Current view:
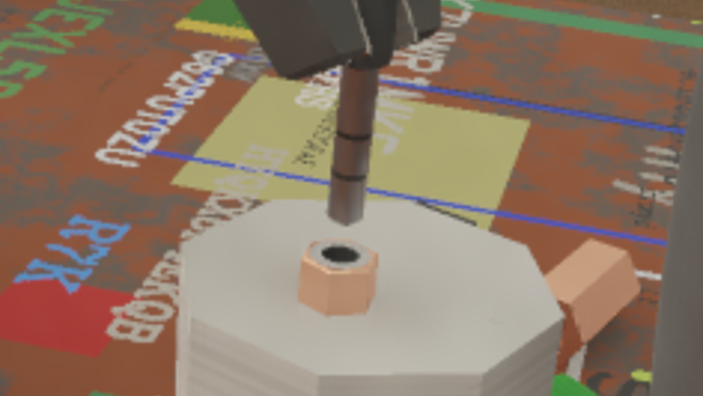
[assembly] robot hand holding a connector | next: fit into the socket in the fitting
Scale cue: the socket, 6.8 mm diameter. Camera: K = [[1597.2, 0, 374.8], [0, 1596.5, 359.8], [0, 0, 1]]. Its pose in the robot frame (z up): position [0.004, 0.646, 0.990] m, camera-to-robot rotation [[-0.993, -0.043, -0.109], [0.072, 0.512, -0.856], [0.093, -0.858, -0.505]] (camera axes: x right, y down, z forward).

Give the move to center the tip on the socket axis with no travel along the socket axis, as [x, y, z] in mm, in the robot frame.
[0.1, 0.0, 0.0]
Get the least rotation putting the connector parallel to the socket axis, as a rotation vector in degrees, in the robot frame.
[3, 1, 0]
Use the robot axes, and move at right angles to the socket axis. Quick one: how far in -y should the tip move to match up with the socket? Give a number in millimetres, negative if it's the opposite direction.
0.0
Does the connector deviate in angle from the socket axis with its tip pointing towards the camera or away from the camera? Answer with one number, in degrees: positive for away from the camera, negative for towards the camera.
+3.3
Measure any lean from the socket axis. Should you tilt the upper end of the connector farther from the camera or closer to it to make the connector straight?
farther
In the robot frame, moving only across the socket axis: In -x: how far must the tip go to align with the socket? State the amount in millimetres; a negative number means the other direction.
-0.1
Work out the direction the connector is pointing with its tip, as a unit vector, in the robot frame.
[0.01, -0.06, -1.00]
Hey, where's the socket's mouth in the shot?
(340,254)
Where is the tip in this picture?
(344,219)
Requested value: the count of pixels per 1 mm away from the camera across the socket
2.6
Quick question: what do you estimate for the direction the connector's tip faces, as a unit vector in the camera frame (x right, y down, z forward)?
[-0.11, 0.83, 0.55]
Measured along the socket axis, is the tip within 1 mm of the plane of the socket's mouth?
No
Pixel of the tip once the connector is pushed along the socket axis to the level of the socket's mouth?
(341,254)
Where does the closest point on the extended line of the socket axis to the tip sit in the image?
(343,219)
